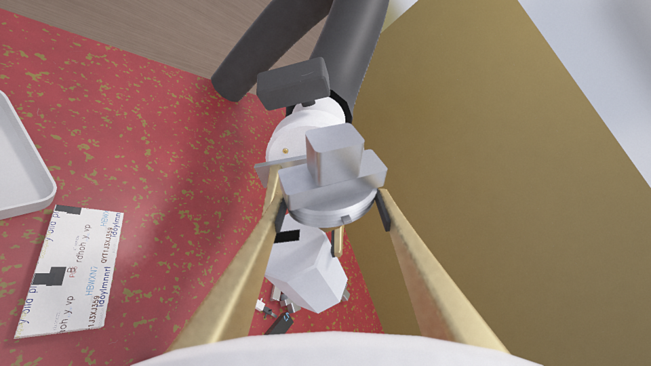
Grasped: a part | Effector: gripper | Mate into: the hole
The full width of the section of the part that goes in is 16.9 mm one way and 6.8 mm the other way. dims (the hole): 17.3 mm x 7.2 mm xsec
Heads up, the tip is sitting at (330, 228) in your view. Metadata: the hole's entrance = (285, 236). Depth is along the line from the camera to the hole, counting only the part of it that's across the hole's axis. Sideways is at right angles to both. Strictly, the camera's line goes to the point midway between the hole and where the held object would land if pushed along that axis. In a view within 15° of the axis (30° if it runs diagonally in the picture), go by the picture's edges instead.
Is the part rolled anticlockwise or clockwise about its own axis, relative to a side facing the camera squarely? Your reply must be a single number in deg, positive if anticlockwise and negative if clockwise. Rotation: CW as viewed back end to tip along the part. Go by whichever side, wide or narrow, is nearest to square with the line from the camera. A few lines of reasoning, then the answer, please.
Across its tip, its midline runs from (323, 230) to (338, 225)
Square to the camera, that would run from (323, 227) to (338, 228)
So it's rolled about 23° anticlockwise
Answer: 23
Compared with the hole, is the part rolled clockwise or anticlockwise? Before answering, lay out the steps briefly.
Across its tip, its midline runs from (323, 230) to (338, 225)
Matched to the hole, that would run from (323, 227) to (338, 228)
So it's rolled about 21° anticlockwise
Answer: Anticlockwise
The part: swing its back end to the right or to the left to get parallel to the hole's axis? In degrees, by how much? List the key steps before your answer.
Tip at (330, 228)
50 mm back along its center line: (333, 153)
If it were straight, that would be at (303, 164)
The difference has a component of 31.8 px to the right
At about 2.47 px/mm, that's 31.8 / 2.47 = 12.9 mm
Its back end leans asin(12.9 / 50) = 15° that way, so its tip points to the left
Answer: Left, 15 deg
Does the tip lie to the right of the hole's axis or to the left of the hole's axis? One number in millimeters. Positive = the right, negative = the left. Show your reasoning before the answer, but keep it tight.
Tip at (330, 228), hole at (285, 236)
Gap along the axis ≈ 2.8 mm
Pushed straight in, it lands at (332, 230)
Its miss has a component of 43.5 px to the right
Scale that way ≈ 1.81 px/mm
Offset = 43.5 / 1.81 = 24.0 mm
Answer: 24.0
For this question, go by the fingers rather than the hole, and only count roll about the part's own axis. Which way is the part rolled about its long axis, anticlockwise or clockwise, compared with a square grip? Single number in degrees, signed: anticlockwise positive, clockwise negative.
21
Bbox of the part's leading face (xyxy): [322, 223, 339, 232]
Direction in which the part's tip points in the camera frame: [-0.01, 0.71, 0.71]
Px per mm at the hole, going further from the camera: 1.4
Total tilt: 15 deg
